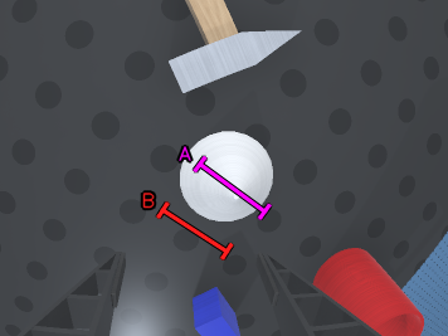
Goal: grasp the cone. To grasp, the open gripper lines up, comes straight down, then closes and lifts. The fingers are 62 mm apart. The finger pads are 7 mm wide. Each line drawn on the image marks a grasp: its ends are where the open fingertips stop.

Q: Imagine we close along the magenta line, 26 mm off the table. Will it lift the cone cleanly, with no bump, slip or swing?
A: No.
